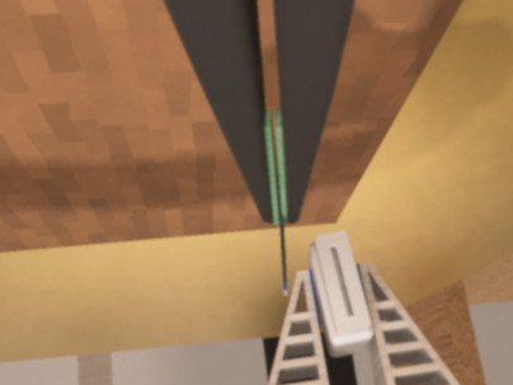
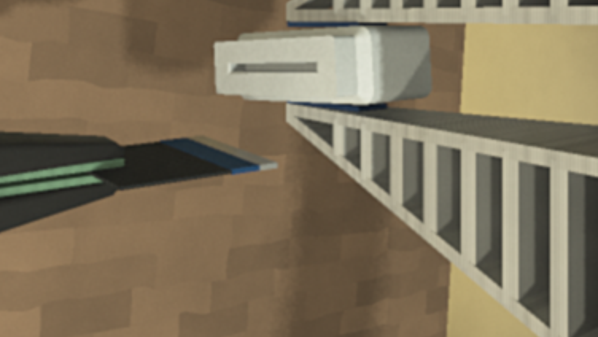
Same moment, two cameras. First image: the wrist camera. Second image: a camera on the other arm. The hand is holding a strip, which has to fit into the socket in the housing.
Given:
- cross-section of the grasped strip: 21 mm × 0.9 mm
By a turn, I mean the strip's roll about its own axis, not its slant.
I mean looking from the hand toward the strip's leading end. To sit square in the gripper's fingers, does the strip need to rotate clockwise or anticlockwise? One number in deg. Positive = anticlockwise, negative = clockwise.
-3
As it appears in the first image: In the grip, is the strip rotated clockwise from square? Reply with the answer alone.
no
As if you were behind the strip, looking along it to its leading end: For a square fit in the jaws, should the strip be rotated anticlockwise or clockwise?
clockwise
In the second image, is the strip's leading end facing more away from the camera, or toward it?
away
